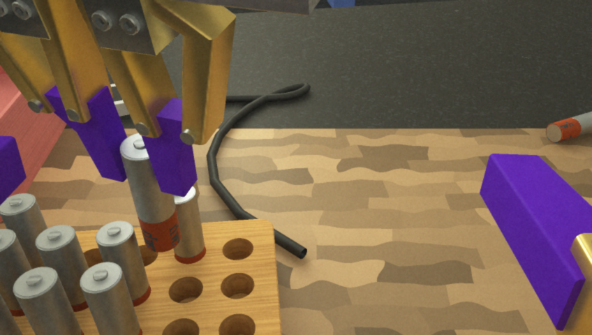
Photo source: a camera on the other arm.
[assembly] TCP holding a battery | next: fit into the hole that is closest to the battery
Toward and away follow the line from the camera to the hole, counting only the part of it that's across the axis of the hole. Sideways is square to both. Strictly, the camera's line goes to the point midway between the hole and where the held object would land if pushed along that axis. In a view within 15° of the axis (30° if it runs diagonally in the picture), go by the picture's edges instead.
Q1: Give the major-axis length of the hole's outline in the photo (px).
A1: 35 px

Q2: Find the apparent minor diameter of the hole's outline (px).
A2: 25 px

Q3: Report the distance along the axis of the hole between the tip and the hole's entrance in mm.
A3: 28 mm

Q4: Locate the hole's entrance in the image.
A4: [185, 289]

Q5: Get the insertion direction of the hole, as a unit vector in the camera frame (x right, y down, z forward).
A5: [0.01, 0.81, 0.58]

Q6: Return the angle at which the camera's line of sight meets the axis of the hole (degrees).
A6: 41.9 deg

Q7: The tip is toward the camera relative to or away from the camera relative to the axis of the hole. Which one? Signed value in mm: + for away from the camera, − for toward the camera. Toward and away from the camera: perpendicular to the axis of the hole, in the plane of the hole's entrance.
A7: 4

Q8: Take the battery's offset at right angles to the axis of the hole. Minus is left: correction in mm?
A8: 5 mm

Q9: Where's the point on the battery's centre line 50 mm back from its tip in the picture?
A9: [141, 145]

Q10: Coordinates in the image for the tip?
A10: [163, 238]

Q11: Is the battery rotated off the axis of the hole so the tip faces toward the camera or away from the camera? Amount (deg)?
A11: Away, 8.5 deg

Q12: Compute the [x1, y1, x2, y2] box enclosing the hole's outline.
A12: [168, 276, 203, 303]
